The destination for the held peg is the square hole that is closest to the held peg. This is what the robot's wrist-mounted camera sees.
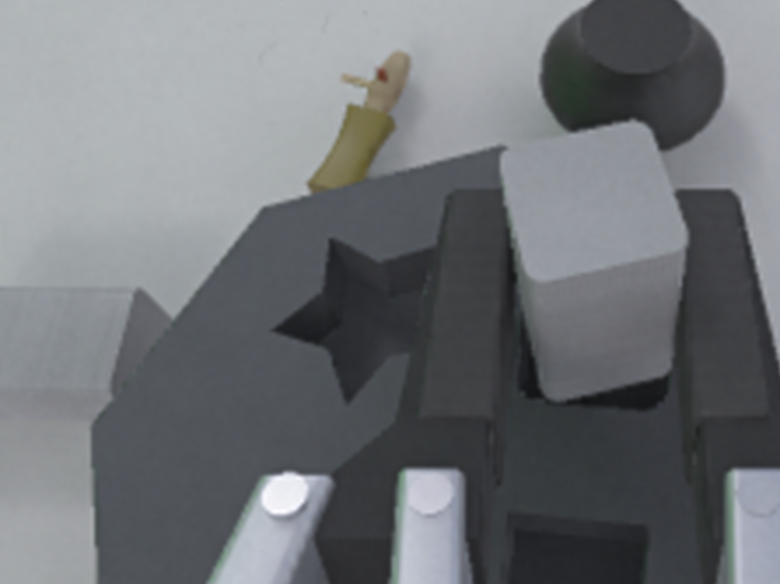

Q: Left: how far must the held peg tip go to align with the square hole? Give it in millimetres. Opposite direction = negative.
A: -0.3

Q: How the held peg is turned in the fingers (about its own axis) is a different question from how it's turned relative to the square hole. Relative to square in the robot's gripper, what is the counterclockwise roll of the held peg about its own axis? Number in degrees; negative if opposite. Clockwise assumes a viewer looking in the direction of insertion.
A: +14

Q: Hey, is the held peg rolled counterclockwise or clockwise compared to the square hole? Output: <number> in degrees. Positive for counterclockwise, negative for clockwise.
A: +19

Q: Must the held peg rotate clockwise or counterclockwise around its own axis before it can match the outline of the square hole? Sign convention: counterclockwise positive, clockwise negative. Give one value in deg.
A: -19

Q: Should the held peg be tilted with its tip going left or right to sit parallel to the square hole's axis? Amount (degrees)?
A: left, 1 degree

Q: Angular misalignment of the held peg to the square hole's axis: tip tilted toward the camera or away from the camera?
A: toward

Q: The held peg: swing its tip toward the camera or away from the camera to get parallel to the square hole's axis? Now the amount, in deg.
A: away, 5 degrees
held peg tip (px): (594, 328)
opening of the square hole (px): (596, 332)
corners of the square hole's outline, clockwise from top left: (532, 258), (673, 270), (665, 412), (513, 397)
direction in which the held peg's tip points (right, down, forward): [0.02, 0.59, 0.81]
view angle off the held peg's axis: 25 degrees
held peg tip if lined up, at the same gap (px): (596, 328)
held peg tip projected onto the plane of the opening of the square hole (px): (594, 332)
